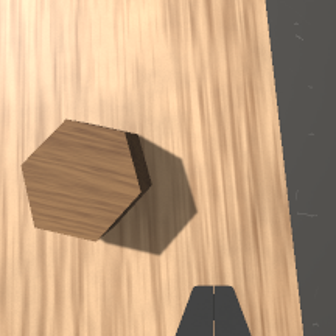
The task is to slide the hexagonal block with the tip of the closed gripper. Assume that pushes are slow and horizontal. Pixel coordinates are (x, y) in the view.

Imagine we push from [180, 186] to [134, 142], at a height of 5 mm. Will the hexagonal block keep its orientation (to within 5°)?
No.
